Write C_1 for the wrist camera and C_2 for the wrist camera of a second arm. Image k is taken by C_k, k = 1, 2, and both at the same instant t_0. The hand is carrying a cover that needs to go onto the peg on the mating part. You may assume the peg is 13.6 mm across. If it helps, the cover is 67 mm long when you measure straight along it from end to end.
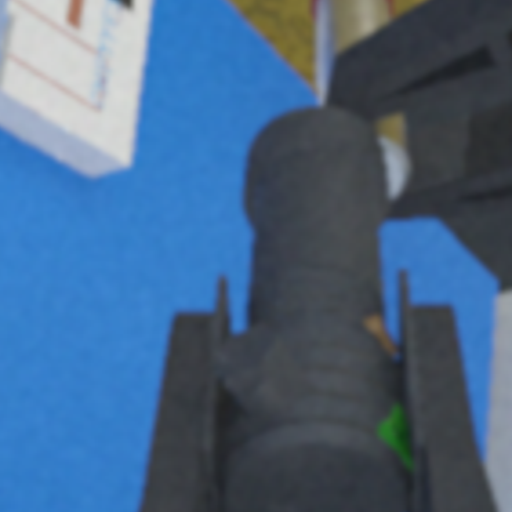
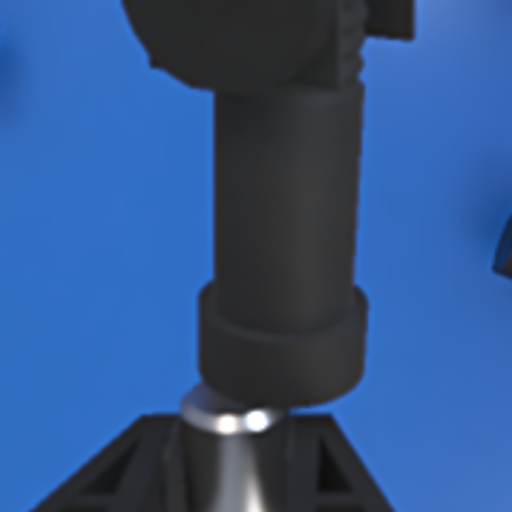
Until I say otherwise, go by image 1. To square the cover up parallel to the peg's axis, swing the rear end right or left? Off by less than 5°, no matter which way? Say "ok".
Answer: ok

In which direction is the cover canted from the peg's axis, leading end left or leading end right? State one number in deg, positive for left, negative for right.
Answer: 0

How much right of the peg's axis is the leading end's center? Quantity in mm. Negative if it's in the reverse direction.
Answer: -7.2

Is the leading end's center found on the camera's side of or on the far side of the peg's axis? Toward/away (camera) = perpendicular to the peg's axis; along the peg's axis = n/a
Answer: Camera's side

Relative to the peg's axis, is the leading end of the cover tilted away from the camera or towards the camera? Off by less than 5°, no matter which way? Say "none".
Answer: none
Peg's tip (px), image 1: (365, 177)
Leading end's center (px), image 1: (316, 166)
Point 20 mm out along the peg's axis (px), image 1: (371, 262)
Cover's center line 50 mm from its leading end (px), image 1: (315, 396)
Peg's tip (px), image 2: (234, 394)
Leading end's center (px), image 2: (281, 366)
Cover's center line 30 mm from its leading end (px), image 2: (287, 139)
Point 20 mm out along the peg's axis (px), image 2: (226, 243)
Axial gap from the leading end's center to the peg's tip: 0.8 mm
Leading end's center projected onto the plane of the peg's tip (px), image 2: (281, 372)
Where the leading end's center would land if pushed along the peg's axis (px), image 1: (316, 164)
